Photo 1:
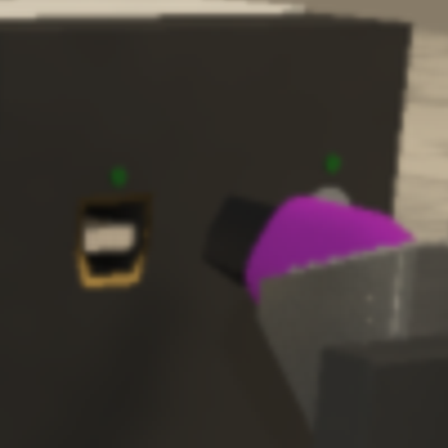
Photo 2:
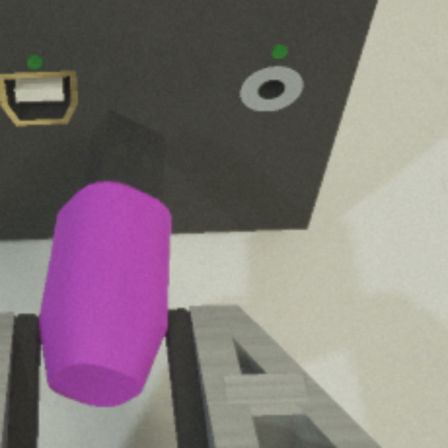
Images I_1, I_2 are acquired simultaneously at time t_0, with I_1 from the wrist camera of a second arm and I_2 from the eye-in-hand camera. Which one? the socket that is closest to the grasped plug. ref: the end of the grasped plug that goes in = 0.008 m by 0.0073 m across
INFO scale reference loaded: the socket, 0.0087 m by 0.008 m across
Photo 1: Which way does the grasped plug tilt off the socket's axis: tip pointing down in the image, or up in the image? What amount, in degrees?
Up, 2.2°
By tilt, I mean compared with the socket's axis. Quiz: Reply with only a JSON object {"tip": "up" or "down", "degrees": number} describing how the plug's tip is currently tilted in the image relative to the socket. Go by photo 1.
{"tip": "up", "degrees": 2.2}
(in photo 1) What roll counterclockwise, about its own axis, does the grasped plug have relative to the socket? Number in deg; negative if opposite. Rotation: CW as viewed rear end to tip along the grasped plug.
-31.5
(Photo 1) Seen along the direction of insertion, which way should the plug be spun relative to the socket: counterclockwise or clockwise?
It should be spun counterclockwise.
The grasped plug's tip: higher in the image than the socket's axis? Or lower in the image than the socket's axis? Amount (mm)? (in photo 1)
Higher, 2.5 mm
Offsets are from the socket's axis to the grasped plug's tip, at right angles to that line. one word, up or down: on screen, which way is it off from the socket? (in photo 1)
up
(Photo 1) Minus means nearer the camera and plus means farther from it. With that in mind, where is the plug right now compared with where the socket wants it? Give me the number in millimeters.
+10.5 mm
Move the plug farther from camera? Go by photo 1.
No
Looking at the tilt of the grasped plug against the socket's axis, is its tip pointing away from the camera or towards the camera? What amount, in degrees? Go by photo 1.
Away, 8.0°
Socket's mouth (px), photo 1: [113, 240]
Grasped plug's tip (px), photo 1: [235, 242]
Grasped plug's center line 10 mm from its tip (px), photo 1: [286, 256]
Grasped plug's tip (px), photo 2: [122, 137]
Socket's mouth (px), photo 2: [39, 99]
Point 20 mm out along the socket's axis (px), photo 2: [34, 222]
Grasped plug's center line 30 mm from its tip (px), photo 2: [96, 372]
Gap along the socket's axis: 7.8 mm
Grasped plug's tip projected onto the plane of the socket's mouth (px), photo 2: [119, 94]
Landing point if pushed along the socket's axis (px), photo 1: [189, 232]
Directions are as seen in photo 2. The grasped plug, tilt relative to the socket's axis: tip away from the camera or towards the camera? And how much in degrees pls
Towards, 0.7°
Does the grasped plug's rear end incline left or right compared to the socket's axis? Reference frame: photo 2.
Left
